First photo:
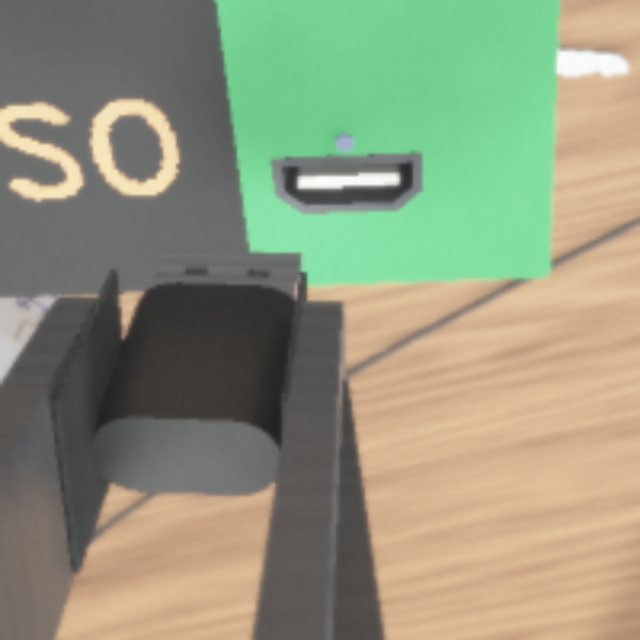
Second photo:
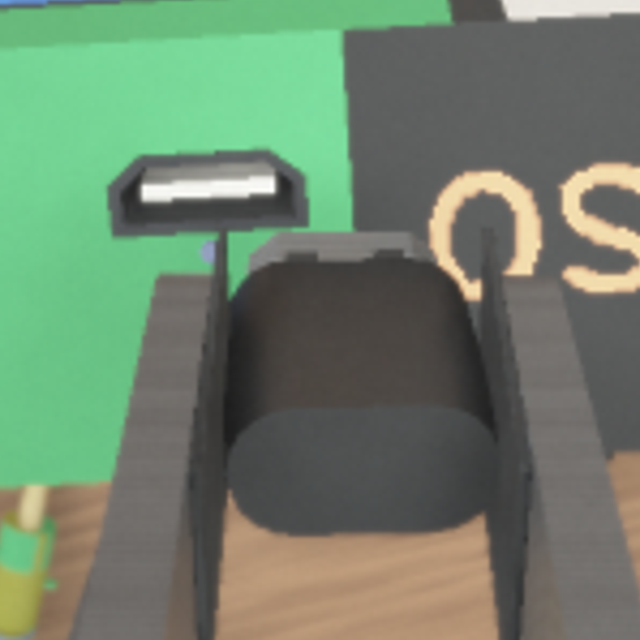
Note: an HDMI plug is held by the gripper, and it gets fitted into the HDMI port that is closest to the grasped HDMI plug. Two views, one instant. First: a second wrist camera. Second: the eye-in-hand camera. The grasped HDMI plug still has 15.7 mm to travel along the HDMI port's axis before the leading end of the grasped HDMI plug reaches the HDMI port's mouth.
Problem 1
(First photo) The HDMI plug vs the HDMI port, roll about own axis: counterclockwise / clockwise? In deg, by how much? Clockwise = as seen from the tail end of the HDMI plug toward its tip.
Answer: clockwise, 4°
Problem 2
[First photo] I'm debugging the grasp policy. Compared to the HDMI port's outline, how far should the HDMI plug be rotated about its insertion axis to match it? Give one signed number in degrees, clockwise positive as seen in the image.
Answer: -4°
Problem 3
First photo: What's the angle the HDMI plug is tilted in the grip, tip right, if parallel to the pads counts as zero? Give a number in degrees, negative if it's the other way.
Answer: 2
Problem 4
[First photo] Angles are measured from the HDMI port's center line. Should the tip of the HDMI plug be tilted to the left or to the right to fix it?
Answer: The tip should be tilted to the left.
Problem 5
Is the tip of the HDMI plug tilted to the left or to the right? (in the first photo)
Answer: The tip is tilted to the right.
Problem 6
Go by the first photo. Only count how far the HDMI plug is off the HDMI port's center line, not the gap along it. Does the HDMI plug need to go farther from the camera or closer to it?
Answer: Closer to the camera, by 3 mm.
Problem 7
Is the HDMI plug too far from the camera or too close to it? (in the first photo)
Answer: Too far from the camera, by 3 mm.
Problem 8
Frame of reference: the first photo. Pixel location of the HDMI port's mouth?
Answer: [348, 184]
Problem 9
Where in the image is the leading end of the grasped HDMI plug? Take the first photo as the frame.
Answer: [234, 268]
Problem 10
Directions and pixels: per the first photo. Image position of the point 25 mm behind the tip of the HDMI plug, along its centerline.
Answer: [194, 425]
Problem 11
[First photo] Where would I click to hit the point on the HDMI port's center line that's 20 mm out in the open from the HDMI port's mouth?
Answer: [343, 282]
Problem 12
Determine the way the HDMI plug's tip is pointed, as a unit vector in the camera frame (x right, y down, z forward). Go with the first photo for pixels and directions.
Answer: [0.02, -0.60, 0.80]
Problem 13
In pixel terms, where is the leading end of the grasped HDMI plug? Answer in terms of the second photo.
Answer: [342, 258]
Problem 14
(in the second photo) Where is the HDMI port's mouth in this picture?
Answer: [207, 192]
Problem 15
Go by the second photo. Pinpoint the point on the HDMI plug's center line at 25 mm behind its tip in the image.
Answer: [360, 433]
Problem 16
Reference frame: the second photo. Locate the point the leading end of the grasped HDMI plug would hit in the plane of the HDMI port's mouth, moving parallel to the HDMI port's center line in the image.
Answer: [341, 179]
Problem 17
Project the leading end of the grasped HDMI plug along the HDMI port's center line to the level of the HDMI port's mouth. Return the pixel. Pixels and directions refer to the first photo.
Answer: [248, 192]
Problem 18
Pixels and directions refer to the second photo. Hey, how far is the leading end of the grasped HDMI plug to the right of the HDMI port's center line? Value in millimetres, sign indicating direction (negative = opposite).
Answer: 11
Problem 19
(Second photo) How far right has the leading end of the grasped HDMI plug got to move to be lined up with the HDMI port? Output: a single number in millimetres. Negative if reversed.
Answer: -11
